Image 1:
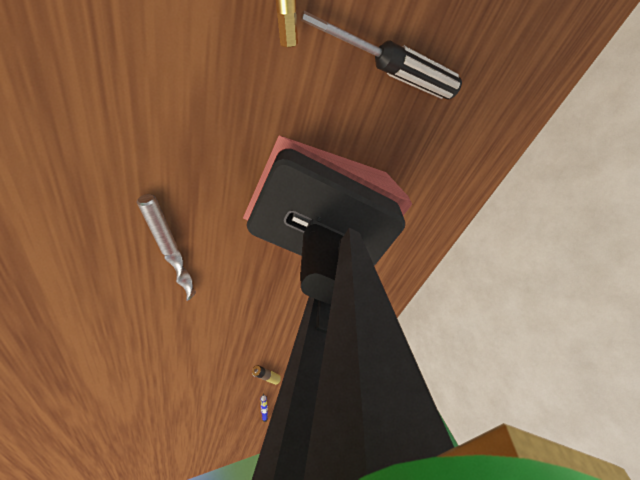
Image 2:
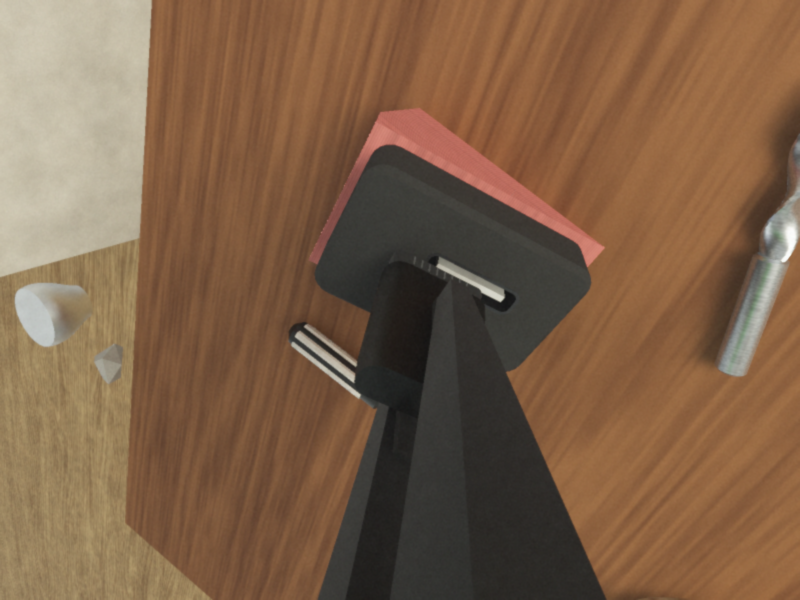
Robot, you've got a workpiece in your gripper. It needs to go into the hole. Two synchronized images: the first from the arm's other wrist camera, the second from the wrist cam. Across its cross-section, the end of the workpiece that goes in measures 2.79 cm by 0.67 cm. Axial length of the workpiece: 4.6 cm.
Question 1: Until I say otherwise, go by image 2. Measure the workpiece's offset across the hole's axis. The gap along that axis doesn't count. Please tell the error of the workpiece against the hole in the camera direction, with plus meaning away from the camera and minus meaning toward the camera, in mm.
-3.1 mm

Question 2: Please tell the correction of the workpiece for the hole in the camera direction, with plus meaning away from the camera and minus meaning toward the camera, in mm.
+3.1 mm

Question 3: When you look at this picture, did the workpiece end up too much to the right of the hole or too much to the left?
left

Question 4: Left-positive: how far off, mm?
9.9 mm

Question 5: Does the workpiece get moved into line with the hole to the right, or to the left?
right

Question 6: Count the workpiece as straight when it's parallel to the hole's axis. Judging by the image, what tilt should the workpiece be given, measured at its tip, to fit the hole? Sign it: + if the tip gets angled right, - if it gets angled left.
-2°

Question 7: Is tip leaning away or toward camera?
toward

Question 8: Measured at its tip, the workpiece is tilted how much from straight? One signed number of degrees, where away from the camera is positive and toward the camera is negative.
-4°

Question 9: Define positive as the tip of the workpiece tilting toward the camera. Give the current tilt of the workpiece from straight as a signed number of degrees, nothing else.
4
